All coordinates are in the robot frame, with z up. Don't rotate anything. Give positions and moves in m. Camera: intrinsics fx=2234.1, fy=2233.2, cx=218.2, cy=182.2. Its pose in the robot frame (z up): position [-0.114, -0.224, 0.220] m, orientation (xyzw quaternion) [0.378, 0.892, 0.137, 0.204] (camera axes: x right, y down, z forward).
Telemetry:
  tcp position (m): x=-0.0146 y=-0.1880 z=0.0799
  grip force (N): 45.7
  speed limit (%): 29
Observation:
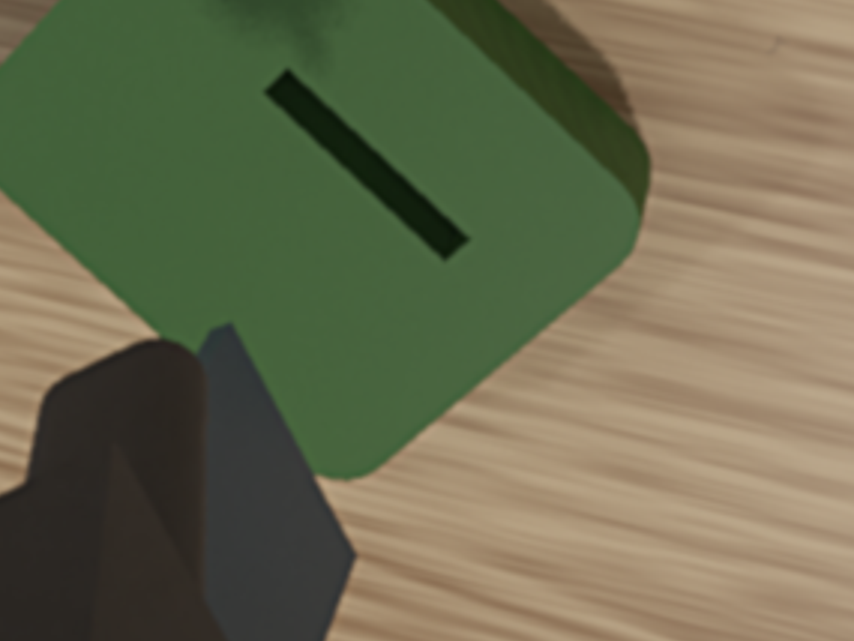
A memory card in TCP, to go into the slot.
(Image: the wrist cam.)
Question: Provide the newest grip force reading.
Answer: 45.7 N
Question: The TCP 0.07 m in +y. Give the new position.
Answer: x=-0.0146 y=-0.1180 z=0.0799
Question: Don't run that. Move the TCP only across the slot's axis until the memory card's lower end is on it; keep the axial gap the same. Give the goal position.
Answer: x=-0.0169 y=-0.1936 z=0.0799
